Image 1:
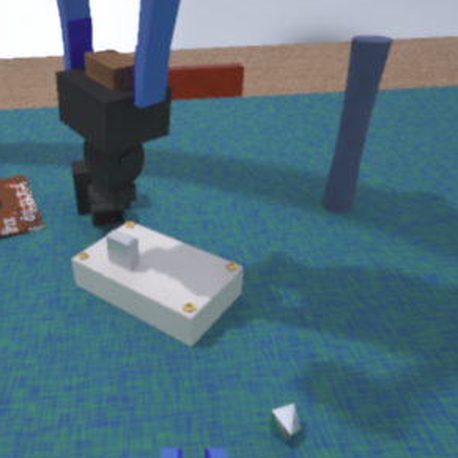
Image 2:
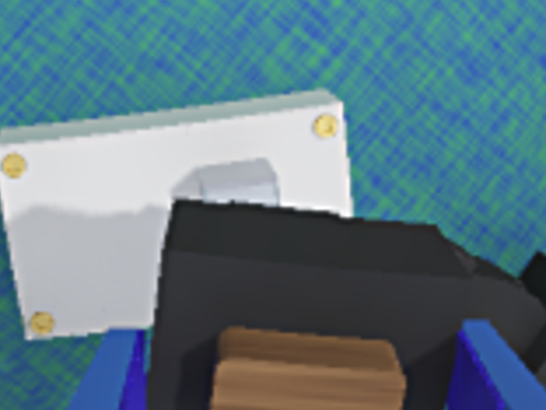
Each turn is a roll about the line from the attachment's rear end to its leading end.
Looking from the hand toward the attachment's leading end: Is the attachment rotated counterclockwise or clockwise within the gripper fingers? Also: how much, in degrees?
clockwise, 7.2°

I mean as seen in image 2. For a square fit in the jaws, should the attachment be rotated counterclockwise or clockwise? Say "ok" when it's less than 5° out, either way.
counterclockwise

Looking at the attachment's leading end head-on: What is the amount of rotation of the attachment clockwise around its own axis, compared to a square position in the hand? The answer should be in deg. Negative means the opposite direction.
-7.2
